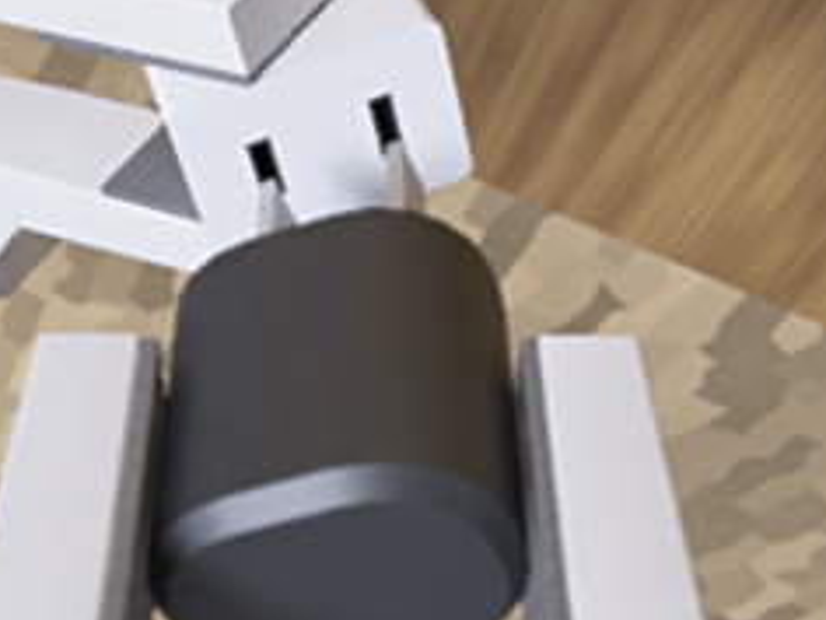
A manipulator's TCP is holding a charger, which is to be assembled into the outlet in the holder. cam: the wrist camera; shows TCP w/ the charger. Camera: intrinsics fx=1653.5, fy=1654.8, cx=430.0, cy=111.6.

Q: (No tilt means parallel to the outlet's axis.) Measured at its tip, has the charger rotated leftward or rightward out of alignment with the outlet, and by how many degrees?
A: Rightward, 17°

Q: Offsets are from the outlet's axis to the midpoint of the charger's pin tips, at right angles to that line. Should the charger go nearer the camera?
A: No

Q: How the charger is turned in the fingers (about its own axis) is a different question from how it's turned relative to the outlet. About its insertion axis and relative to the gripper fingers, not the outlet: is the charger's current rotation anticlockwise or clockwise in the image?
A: anticlockwise

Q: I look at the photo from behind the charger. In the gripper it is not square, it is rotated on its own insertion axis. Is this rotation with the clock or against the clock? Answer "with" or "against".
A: against

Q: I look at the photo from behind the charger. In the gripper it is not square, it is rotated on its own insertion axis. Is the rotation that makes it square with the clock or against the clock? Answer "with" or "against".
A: with

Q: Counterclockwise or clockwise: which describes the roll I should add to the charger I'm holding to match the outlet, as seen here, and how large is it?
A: Clockwise, 9°.
